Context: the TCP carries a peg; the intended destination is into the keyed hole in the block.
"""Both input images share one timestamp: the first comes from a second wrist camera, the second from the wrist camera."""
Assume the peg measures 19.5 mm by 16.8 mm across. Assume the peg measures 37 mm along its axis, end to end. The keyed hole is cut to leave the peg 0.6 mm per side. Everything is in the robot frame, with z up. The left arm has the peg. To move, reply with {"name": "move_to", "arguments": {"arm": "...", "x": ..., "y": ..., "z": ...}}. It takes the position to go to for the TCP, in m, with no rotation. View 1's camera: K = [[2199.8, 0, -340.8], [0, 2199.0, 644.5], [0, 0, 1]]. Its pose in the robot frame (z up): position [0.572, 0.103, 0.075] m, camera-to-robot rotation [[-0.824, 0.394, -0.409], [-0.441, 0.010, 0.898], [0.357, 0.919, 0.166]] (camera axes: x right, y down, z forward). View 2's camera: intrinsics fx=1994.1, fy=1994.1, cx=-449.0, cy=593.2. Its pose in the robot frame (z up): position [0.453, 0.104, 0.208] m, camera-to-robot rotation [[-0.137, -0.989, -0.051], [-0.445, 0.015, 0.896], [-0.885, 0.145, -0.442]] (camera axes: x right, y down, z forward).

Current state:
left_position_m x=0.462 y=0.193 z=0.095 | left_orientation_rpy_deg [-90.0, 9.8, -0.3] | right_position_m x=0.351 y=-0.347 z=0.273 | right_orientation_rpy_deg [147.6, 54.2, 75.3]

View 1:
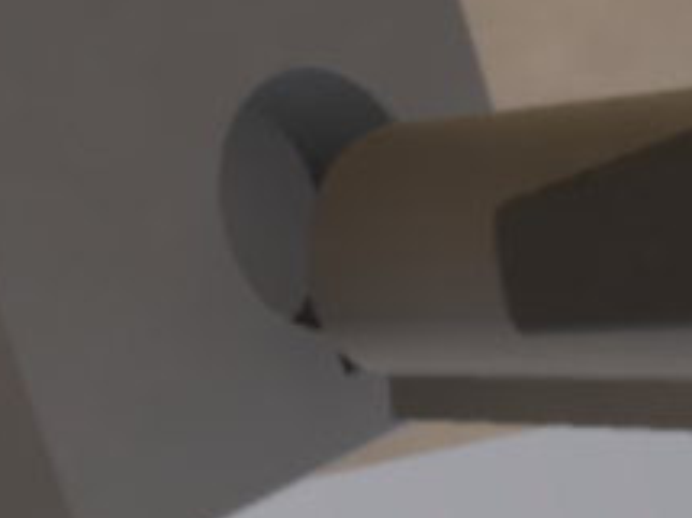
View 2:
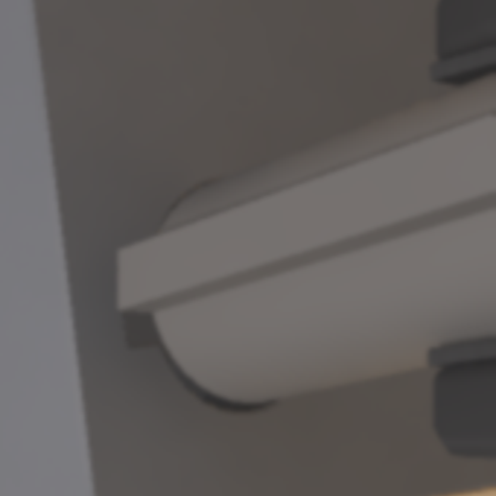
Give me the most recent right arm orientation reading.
[147.6, 54.2, 75.3]
